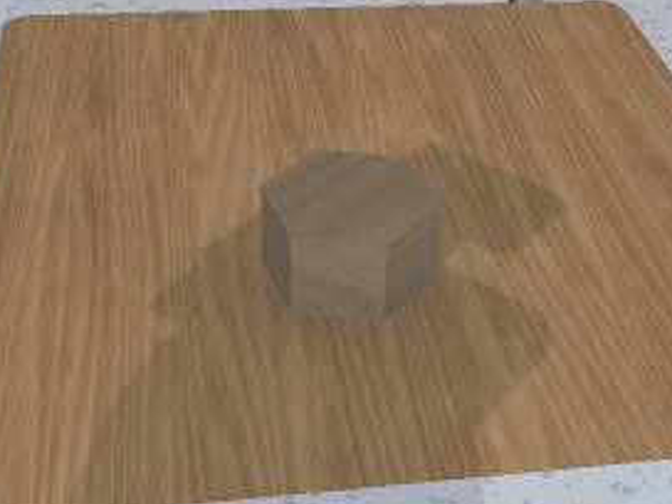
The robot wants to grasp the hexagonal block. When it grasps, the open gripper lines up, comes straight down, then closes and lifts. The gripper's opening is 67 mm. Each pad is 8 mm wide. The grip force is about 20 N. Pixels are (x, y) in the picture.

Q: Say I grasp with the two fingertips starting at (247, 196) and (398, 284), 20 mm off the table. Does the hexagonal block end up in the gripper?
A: Yes
